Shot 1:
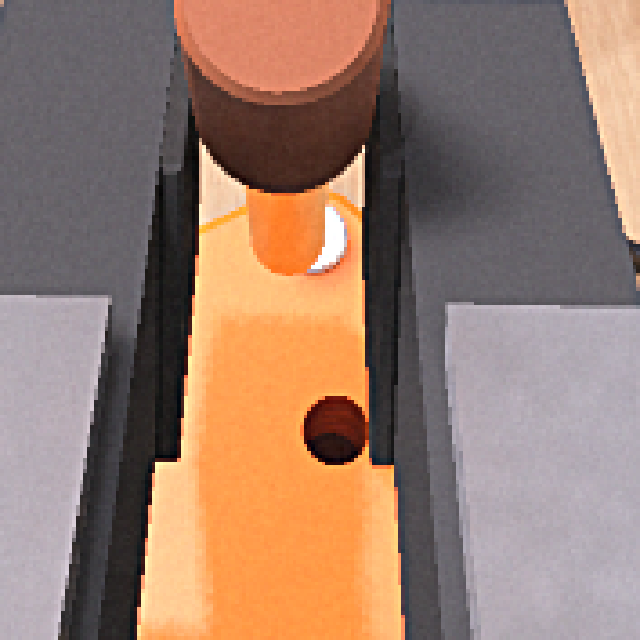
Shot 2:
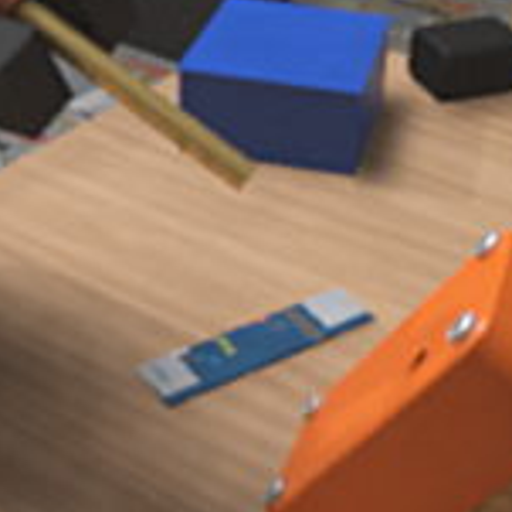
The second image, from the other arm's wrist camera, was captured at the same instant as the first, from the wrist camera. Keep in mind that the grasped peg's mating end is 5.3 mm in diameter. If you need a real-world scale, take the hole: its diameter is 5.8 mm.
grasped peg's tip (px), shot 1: (288, 237)
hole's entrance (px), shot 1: (335, 430)
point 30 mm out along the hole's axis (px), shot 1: (346, 370)
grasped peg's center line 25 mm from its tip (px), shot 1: (286, 176)
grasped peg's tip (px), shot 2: (248, 179)
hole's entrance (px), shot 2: (417, 362)
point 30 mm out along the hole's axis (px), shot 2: (285, 260)
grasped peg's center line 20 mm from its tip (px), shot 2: (154, 108)
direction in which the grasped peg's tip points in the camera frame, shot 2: [0.80, 0.59, 0.06]
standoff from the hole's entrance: 0.044 m
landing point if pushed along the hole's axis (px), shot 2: (446, 333)
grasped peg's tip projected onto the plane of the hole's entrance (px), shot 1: (284, 347)
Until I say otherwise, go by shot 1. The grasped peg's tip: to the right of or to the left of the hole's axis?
left
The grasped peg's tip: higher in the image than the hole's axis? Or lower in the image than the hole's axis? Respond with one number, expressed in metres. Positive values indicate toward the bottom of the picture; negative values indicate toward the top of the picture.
-0.007
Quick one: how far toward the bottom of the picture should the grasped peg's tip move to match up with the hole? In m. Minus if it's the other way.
+0.007
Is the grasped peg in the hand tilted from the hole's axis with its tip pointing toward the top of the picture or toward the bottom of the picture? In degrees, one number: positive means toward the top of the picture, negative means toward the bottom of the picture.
+4
